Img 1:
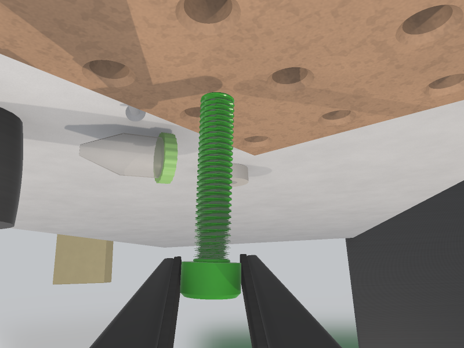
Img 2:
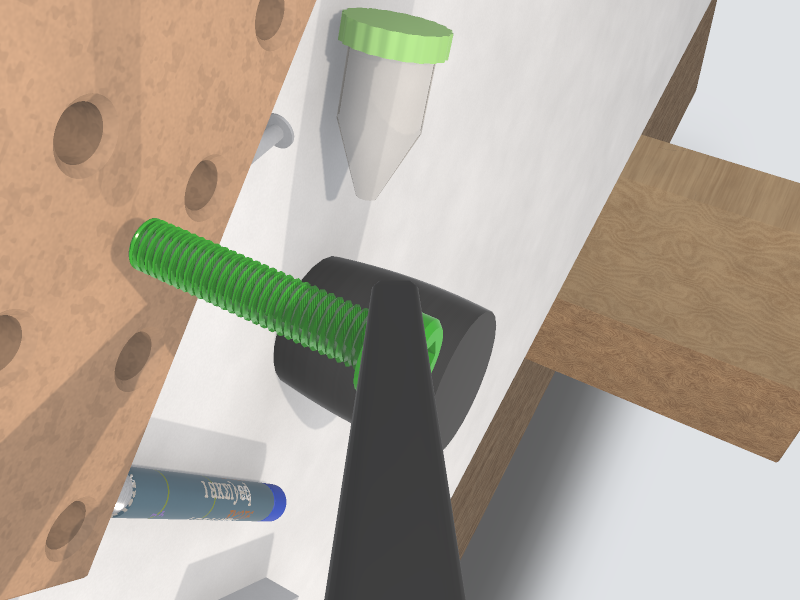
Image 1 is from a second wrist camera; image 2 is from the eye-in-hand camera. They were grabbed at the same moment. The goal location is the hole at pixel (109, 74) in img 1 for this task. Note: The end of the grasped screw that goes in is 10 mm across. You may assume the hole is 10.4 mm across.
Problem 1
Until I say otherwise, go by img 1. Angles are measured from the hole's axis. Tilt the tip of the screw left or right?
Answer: Left
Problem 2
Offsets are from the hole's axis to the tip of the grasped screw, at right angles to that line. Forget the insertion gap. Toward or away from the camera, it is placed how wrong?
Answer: Too far away from the camera
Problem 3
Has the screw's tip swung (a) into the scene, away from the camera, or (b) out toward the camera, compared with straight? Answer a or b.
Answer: b
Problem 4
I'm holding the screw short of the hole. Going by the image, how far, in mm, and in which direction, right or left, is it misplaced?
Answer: 30.0 mm, right
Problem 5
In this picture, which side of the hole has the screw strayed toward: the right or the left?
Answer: It has strayed toward the right.
